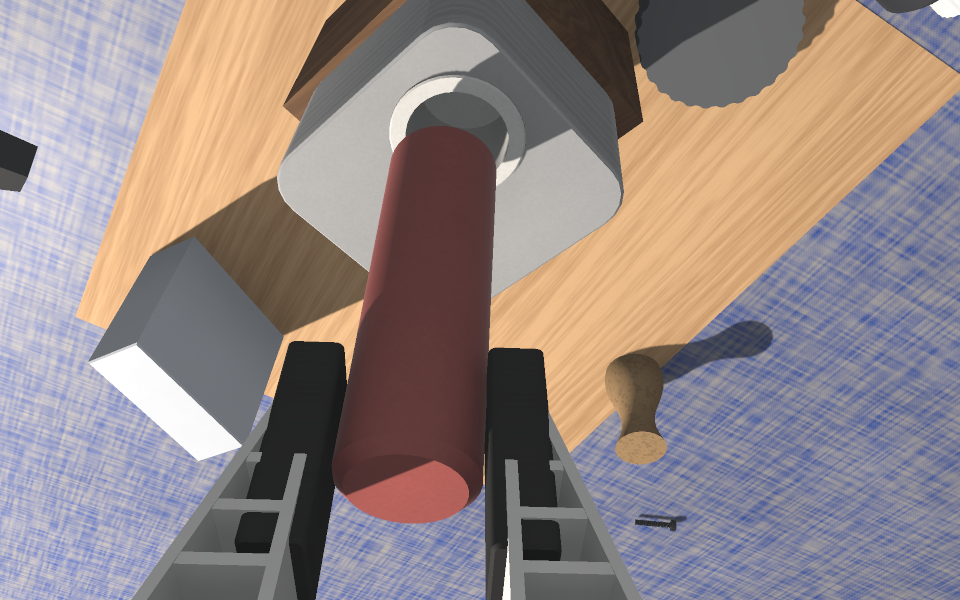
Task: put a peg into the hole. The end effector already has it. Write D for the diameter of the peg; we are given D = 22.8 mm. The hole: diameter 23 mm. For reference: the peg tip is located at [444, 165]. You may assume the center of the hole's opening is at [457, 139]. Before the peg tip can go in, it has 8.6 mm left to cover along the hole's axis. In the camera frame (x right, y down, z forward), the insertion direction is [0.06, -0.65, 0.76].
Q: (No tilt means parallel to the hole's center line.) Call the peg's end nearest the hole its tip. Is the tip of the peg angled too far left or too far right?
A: Too far left
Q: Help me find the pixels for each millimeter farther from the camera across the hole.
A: 4.0
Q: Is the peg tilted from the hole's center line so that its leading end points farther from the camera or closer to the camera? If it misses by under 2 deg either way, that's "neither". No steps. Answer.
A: Closer
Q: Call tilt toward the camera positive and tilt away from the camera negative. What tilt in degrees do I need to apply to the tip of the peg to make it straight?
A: -4°
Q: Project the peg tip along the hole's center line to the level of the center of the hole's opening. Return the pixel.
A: [447, 145]
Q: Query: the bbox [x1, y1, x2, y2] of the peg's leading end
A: [400, 128, 487, 199]
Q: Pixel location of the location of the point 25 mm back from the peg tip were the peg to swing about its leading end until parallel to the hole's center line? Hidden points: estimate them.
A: [431, 234]
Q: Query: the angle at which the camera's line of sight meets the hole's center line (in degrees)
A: 30
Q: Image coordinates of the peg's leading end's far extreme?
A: [438, 199]
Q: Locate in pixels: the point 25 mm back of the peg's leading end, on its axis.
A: [435, 242]
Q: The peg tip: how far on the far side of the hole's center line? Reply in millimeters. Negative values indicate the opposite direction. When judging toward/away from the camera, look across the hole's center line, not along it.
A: 1.8
